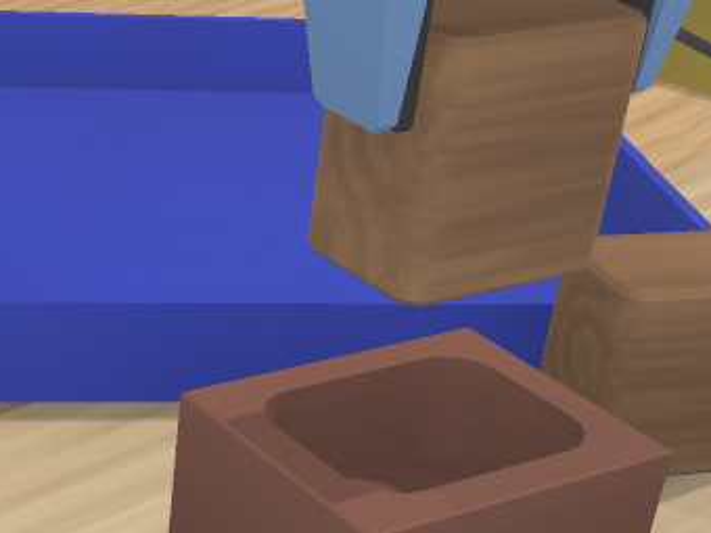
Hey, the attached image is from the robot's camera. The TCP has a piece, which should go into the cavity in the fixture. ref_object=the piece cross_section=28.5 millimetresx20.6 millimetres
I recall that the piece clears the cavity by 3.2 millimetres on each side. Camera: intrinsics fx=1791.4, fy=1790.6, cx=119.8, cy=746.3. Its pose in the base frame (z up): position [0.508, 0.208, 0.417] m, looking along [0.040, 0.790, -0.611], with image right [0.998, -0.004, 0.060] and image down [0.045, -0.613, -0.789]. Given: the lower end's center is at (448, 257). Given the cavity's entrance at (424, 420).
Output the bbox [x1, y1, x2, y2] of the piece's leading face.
[304, 211, 592, 309]

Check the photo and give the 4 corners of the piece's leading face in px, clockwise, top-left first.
(304, 244), (483, 211), (592, 270), (408, 309)

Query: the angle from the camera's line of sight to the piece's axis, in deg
69°

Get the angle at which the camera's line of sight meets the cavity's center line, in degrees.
64°

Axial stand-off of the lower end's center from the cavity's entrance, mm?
20 mm

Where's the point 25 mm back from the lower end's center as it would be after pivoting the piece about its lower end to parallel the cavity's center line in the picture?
(488, 31)

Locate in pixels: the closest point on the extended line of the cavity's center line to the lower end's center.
(453, 260)

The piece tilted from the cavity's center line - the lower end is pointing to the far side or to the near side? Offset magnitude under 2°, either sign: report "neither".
neither

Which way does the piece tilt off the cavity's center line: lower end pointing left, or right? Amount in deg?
0°

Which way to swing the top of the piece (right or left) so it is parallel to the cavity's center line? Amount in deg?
0°

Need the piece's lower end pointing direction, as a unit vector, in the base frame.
[-0.01, 0.00, -1.00]

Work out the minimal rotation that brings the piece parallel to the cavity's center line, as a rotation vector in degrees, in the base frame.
[0, 0, 0]

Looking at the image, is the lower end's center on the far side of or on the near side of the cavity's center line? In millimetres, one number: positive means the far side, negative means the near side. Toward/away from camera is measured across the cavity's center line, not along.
+1
